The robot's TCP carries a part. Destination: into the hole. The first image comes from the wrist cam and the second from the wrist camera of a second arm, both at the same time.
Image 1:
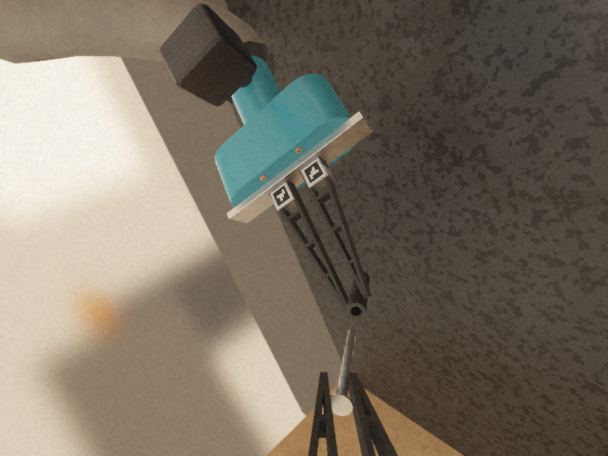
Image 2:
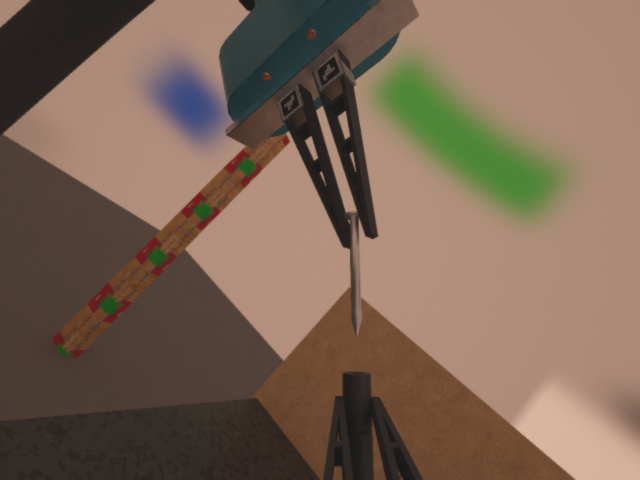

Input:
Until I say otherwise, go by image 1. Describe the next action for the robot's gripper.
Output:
It's lined up and straight, so slide it straight in.
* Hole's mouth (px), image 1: (356, 311)
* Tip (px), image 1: (353, 325)
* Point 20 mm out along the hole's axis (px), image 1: (352, 330)
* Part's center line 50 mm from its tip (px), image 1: (342, 391)
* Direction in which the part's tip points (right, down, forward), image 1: [0.26, -0.27, 0.93]
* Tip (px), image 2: (356, 336)
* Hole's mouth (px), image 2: (356, 373)
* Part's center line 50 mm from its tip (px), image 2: (354, 228)
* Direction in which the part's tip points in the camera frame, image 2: [-0.02, 0.96, -0.28]
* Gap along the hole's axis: 15.1 mm
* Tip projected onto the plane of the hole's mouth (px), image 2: (357, 373)
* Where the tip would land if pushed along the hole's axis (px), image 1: (355, 312)
